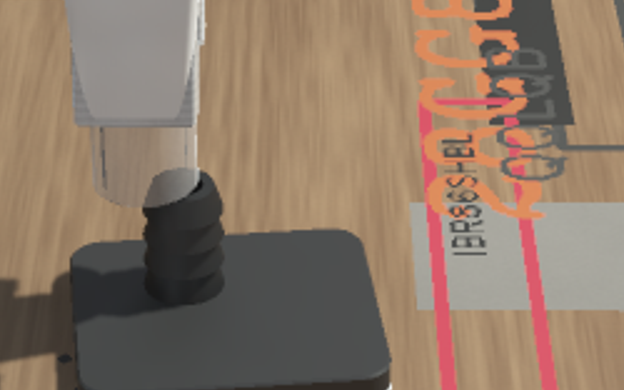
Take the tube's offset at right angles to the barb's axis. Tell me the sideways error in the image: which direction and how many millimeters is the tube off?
Left, 5.9 mm
